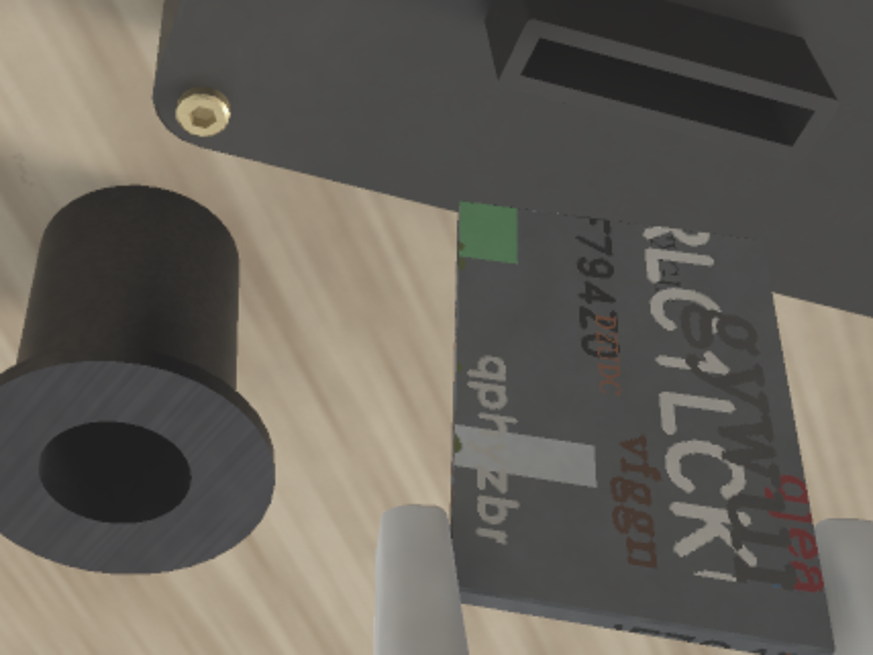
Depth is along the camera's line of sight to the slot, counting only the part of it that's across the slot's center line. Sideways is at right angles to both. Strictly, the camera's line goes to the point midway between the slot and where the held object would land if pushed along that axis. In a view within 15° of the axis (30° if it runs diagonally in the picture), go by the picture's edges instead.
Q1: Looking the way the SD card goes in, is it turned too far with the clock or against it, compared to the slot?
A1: Against it
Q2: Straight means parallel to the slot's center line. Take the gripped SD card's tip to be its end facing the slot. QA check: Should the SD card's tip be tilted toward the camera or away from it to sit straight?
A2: The tip should be tilted 7° away from the camera.
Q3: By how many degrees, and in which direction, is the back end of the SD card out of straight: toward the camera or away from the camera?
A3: 7°, away from the camera
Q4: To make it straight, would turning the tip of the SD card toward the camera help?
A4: No
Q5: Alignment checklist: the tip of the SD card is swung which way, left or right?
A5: right
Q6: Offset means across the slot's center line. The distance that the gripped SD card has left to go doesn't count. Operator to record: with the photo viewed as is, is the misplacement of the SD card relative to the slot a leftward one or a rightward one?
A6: Leftward
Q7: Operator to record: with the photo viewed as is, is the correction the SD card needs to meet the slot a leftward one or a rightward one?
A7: Rightward
